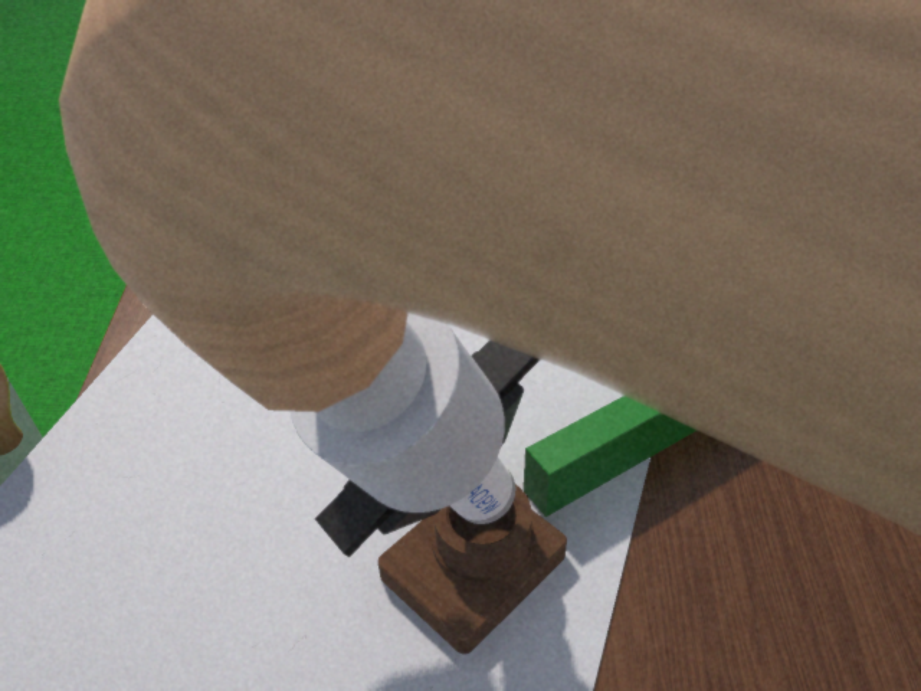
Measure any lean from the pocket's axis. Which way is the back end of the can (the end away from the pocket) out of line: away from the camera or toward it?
Toward it
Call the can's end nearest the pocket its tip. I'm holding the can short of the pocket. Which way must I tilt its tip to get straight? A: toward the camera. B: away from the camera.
A
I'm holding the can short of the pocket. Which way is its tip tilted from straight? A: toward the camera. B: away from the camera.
B
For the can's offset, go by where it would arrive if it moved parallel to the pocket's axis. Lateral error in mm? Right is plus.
1 mm
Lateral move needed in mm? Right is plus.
-1 mm
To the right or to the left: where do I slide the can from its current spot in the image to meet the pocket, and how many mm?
To the left, 1 mm
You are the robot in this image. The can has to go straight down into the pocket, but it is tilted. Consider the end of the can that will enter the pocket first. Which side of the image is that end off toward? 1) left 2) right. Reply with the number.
2
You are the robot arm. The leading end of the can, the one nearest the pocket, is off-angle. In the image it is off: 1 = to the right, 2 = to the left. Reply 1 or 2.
1
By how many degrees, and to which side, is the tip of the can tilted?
18.2° to the right
